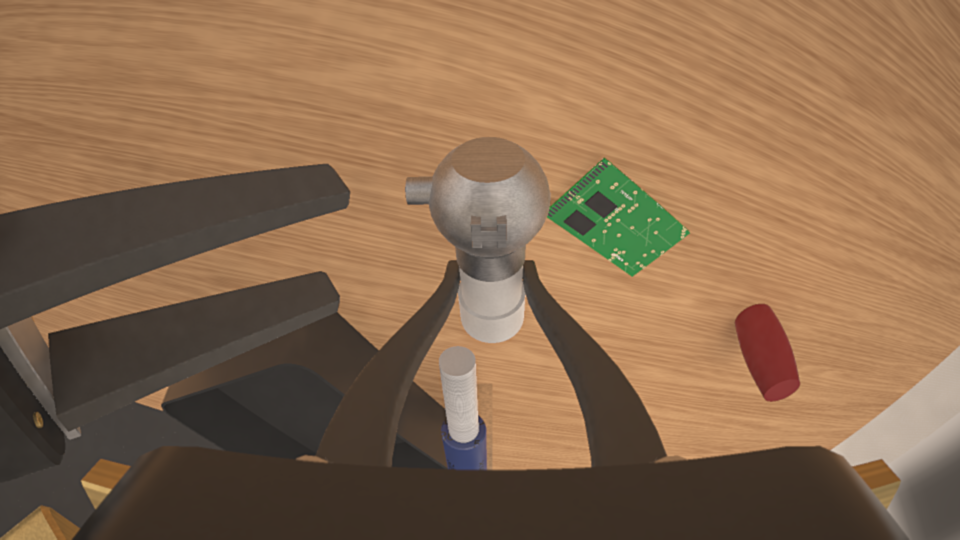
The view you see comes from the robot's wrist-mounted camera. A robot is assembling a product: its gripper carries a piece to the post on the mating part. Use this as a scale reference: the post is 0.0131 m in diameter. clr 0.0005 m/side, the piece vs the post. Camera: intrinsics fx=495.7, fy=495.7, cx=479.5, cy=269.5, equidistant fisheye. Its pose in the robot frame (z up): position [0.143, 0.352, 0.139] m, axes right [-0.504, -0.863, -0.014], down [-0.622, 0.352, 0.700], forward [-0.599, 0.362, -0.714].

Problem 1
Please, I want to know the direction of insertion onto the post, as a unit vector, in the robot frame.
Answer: [-0.87, 0.49, 0.00]
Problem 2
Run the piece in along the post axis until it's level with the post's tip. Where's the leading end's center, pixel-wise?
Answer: [492, 342]
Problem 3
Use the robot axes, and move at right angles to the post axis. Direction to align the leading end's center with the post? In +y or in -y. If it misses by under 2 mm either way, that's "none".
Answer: +y
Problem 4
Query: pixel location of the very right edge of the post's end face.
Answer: [475, 360]
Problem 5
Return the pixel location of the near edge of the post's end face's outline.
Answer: [457, 376]
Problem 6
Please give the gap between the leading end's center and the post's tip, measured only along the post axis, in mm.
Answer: 15 mm
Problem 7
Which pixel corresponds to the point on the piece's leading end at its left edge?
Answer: [461, 317]
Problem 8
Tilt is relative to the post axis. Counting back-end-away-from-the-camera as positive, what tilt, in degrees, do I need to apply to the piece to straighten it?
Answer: 7.5 degrees
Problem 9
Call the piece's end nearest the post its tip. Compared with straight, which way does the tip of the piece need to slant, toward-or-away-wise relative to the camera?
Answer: Toward the camera
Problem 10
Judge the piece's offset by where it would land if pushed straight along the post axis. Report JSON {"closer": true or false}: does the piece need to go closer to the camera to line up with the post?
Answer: {"closer": true}
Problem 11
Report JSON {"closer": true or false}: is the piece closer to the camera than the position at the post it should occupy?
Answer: {"closer": false}
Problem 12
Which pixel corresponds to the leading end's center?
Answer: [492, 316]
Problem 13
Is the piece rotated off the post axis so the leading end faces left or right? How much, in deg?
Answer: right, 1.3 degrees
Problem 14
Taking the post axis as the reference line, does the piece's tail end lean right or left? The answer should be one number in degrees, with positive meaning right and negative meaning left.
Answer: -1.3
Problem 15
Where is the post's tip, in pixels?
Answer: [457, 360]
